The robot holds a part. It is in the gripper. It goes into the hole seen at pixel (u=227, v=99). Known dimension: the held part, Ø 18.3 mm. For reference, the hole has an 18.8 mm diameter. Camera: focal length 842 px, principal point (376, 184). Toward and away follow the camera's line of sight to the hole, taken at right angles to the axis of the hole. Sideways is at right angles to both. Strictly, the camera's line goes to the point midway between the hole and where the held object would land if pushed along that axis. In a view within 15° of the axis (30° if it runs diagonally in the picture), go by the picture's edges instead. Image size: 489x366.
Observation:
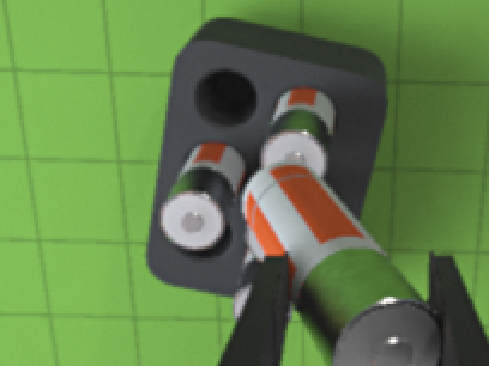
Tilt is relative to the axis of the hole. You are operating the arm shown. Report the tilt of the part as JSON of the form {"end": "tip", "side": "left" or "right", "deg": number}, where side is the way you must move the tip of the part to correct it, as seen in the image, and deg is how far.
{"end": "tip", "side": "right", "deg": 17}

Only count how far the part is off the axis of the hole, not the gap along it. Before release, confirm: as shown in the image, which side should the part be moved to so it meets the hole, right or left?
Left

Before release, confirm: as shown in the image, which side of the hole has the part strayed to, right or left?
Right

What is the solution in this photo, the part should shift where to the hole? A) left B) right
A

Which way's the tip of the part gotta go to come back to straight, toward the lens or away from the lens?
Toward

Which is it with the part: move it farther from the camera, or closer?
Move it farther from the camera, 15 mm.
